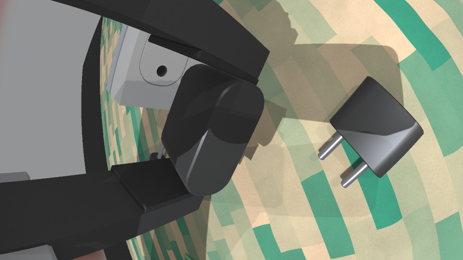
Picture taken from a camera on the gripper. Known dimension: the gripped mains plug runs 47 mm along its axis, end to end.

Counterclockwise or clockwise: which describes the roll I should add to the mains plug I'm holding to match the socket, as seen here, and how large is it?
Counterclockwise, 4.0°.
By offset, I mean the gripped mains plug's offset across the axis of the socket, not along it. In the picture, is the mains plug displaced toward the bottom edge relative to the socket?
Yes
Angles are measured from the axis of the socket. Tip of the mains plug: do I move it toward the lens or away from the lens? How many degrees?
Toward the lens, 12.6°
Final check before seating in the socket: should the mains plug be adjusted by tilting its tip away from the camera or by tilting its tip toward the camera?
It should be adjusted by tilting its tip 12.6° toward the camera.
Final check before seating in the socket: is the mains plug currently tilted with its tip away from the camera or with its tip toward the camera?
It is tilted with its tip 12.6° away from the camera.
